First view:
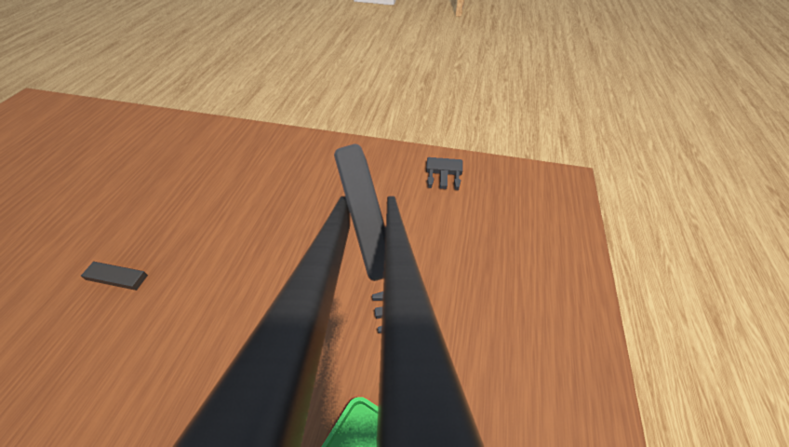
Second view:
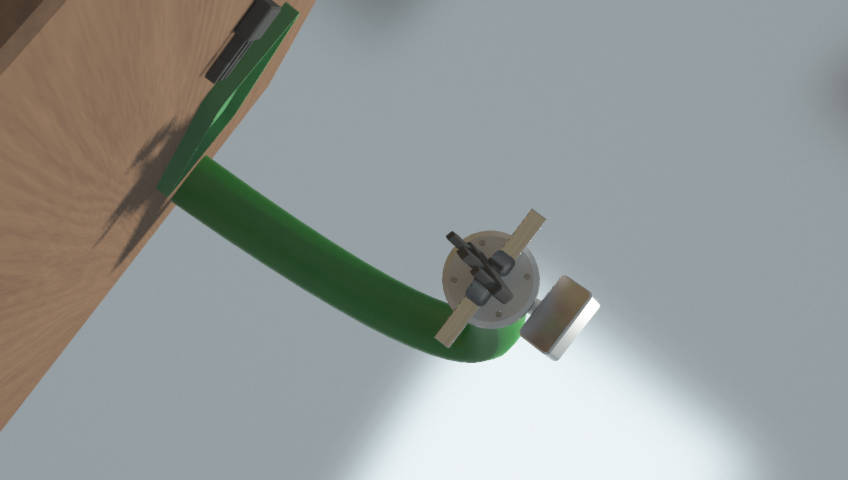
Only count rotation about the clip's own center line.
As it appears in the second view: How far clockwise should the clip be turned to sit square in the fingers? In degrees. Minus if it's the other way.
-16
